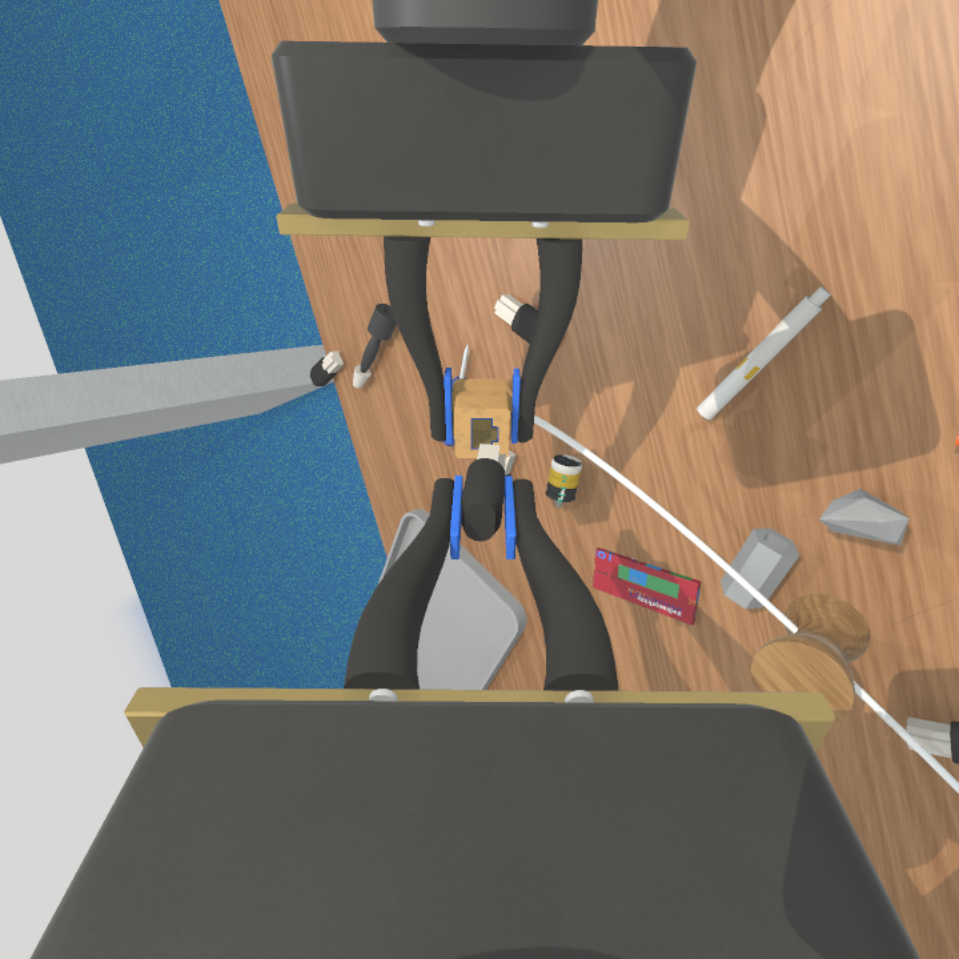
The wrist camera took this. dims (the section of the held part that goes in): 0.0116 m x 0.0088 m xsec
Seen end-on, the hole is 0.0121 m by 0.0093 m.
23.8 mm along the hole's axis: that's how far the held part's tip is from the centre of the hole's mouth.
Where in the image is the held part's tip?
[489, 459]

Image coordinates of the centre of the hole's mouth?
[481, 434]

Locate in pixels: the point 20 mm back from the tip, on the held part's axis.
[484, 490]

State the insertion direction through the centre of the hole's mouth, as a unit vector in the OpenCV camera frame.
[0.00, -0.55, 0.84]

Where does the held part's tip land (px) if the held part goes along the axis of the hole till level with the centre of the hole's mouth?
[489, 426]

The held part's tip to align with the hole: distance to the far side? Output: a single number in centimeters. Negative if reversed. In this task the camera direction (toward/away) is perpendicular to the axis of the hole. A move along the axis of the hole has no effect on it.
0.31

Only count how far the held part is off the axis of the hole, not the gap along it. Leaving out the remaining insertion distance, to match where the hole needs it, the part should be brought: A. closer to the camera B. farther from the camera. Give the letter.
B

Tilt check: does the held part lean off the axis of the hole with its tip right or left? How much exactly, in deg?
4° right

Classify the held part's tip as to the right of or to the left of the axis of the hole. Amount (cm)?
0.27 cm right

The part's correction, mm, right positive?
-2.7 mm
